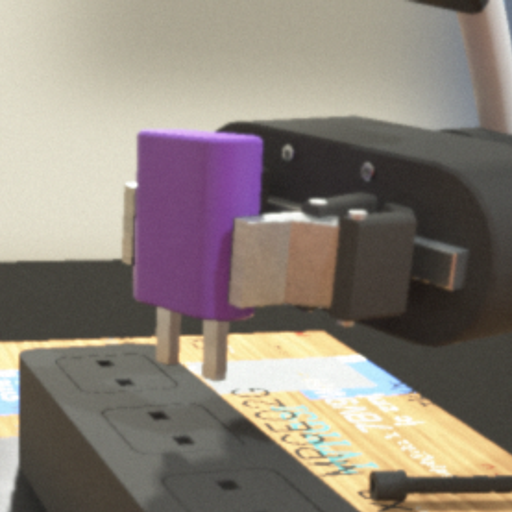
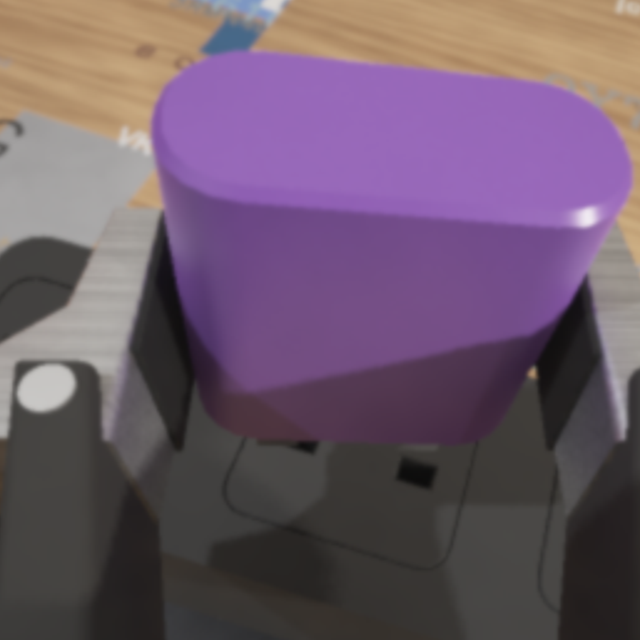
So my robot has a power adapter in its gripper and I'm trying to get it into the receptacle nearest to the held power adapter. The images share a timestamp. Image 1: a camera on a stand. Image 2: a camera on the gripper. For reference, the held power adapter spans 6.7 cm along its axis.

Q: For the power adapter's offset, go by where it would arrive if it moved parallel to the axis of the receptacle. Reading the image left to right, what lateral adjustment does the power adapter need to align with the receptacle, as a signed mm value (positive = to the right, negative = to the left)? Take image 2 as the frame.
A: +1.9 mm

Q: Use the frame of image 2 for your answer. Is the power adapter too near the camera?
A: Yes

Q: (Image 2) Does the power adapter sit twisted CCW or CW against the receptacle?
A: It sits twisted 17.3° CCW.

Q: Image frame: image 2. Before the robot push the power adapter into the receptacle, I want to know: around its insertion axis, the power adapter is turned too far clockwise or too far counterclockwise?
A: Too far counterclockwise

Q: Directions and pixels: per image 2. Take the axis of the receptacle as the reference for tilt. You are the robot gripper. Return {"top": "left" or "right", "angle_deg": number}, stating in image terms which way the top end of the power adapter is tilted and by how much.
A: {"top": "right", "angle_deg": 2.7}
